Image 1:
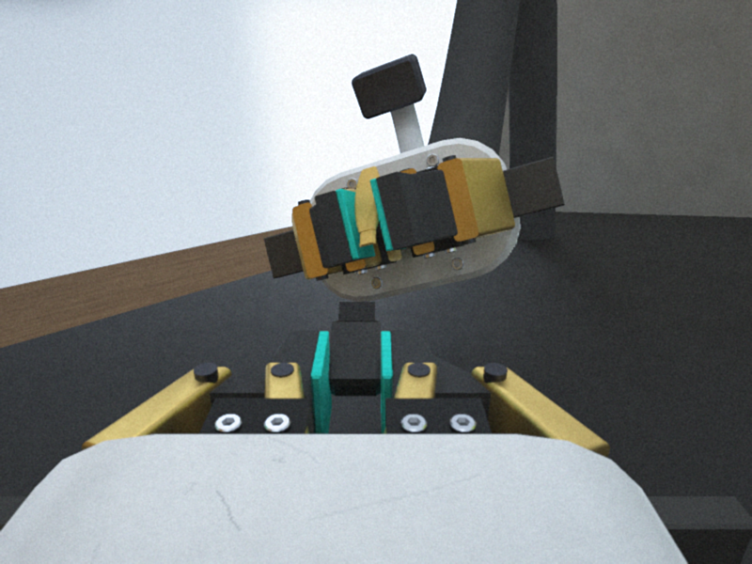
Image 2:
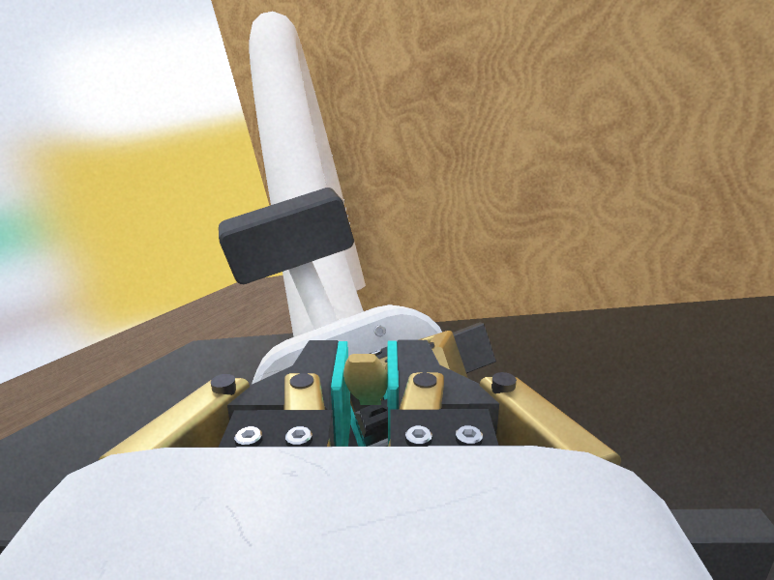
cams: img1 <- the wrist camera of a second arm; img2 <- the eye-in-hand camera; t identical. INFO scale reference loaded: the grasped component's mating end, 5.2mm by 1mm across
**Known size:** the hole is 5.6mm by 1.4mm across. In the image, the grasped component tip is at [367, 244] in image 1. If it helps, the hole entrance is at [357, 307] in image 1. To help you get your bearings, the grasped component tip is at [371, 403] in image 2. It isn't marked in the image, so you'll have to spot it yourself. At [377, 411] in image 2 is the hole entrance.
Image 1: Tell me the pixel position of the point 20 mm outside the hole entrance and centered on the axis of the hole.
[358, 249]
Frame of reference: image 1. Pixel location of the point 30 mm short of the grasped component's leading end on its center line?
[369, 175]
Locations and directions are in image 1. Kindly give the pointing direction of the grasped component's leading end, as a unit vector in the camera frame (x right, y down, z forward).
[-0.01, 0.81, -0.58]
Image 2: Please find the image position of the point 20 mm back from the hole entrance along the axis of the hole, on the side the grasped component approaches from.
[375, 393]
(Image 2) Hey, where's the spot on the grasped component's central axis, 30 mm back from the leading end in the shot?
[363, 362]
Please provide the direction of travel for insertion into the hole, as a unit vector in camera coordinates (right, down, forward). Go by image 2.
[0.01, 0.44, 0.90]
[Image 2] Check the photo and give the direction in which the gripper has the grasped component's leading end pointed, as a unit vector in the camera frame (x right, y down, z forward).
[0.02, 0.46, 0.89]
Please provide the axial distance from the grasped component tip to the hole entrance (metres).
0.025 m
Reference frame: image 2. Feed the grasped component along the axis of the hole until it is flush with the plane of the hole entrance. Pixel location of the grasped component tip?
[373, 424]
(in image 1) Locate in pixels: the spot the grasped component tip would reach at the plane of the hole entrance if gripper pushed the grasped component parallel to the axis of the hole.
[366, 313]
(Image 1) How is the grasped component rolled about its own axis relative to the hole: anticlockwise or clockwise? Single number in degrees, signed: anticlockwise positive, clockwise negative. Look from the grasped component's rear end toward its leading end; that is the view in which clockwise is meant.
-22
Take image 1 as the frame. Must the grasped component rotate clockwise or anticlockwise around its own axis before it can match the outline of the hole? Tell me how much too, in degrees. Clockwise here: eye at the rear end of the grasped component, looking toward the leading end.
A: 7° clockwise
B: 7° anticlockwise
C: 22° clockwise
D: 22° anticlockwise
D
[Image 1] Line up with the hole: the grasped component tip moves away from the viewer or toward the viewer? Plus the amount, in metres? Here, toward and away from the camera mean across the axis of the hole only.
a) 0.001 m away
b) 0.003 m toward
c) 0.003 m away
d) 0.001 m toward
b
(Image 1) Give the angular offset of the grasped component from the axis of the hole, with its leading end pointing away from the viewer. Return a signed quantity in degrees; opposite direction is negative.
1
